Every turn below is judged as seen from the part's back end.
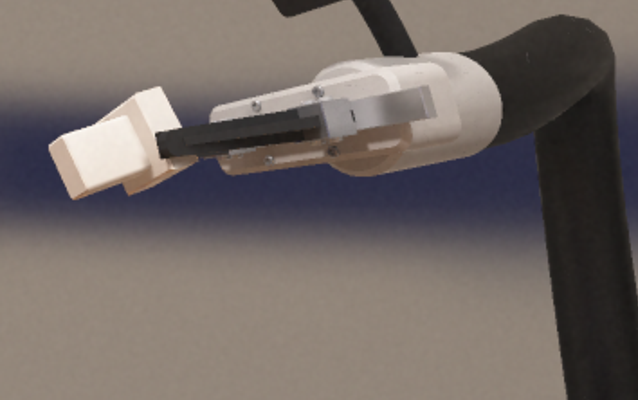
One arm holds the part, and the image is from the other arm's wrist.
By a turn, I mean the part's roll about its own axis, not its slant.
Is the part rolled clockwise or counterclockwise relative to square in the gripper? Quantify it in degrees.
clockwise, 14°
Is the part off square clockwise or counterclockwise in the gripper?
clockwise
